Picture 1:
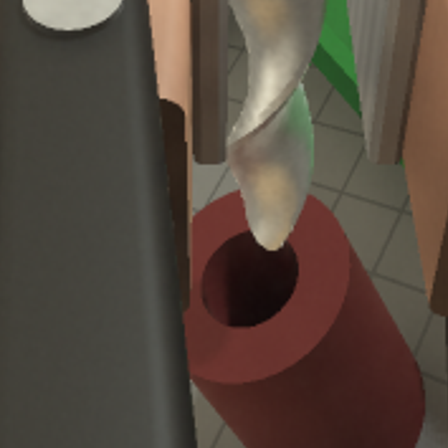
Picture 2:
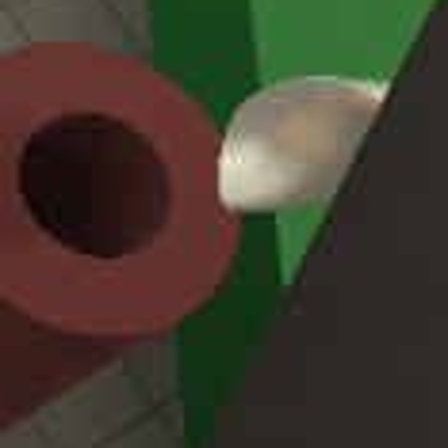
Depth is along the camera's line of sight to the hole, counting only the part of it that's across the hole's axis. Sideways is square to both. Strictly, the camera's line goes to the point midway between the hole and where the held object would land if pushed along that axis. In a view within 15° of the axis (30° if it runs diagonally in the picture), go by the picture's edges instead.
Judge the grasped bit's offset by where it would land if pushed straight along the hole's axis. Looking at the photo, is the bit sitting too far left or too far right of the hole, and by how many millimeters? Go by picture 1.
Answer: Too far right, 4.8 mm

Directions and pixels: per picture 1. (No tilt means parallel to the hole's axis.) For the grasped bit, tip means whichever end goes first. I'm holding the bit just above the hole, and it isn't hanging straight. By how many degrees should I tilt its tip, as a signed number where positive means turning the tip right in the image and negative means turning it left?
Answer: 19°

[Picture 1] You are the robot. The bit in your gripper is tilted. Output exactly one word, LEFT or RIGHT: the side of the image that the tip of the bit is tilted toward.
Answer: LEFT

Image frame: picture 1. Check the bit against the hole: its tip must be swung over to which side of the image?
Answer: Right
